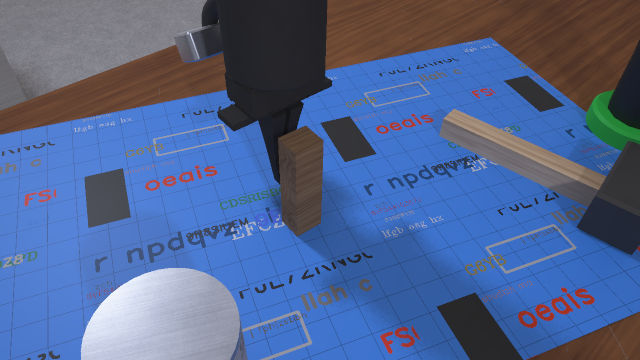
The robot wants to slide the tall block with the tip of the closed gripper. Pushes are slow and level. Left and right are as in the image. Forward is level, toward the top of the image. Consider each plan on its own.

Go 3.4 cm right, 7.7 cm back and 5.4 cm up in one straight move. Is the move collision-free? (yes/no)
no

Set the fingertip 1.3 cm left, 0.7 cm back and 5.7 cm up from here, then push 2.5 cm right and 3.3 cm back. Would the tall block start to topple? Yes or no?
Yes
